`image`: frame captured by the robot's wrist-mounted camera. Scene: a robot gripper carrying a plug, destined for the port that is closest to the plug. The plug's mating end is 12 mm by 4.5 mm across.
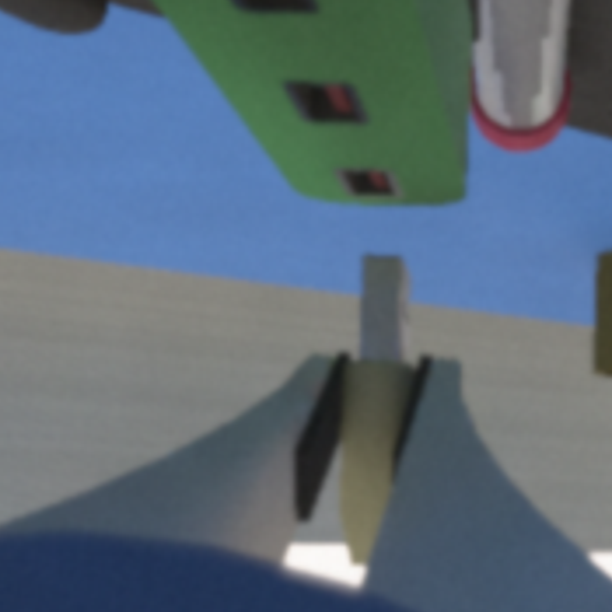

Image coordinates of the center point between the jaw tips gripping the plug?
(385, 383)
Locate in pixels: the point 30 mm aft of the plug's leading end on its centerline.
(378, 525)
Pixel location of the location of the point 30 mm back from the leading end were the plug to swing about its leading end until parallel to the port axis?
(379, 525)
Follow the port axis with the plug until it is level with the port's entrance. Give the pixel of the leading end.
(389, 192)
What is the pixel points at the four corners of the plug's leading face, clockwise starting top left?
(362, 253), (402, 255), (411, 273), (373, 272)
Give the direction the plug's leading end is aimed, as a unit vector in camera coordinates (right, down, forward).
[0.03, -1.00, 0.03]
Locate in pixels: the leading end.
(387, 264)
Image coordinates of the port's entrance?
(369, 183)
